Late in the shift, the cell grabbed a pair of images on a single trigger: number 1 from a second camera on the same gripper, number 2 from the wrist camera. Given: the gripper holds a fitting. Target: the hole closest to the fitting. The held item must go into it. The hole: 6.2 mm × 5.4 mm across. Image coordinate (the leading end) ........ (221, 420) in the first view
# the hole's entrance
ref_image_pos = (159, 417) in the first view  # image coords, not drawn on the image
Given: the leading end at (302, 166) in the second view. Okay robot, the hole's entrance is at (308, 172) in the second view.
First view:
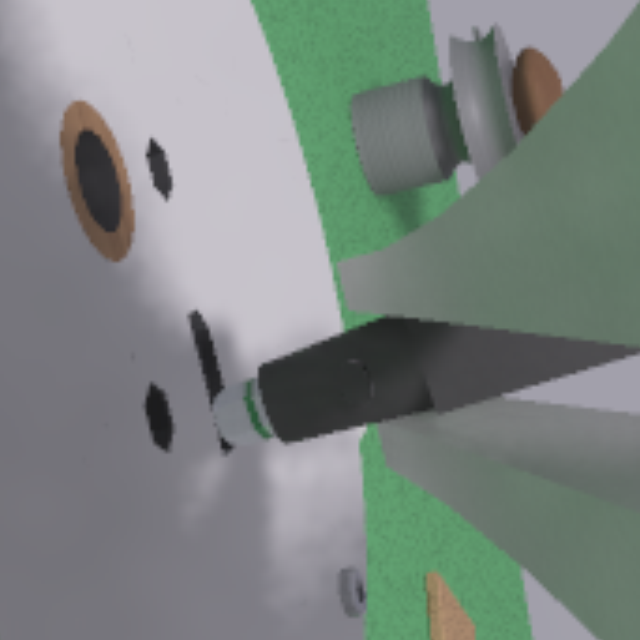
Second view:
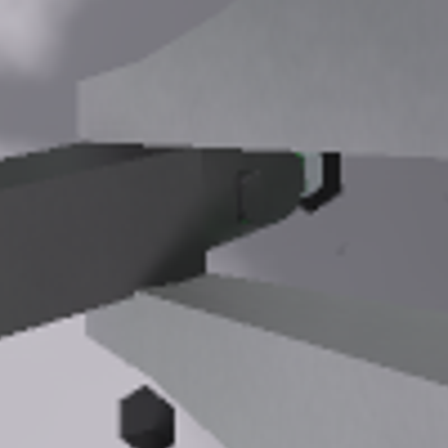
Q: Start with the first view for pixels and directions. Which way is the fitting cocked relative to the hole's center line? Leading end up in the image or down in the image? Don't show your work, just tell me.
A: Down

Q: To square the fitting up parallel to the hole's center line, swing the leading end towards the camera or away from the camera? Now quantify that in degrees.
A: 2 degrees away

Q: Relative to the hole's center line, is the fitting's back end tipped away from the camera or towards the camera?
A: Away

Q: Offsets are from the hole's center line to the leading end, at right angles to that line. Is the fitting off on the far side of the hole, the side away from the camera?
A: No

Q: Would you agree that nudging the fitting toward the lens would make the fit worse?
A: Yes

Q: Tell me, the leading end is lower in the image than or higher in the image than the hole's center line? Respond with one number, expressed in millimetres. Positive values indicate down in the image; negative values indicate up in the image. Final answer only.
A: 1.3

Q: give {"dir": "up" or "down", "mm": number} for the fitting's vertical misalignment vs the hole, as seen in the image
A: {"dir": "down", "mm": 1.3}
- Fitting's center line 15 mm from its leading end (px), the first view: (385, 369)
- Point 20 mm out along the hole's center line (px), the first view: (373, 374)
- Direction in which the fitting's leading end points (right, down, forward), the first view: [-0.91, 0.31, 0.28]
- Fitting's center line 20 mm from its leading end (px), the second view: (140, 208)
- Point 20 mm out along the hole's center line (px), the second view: (165, 185)
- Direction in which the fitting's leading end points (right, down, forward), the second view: [0.71, -0.13, 0.69]
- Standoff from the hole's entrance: 6.9 mm
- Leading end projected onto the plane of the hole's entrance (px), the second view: (347, 162)
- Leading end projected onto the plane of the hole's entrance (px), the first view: (149, 435)

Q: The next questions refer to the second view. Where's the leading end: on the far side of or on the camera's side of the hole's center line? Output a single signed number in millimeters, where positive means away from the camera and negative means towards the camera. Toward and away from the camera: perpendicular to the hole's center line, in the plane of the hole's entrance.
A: -3.5
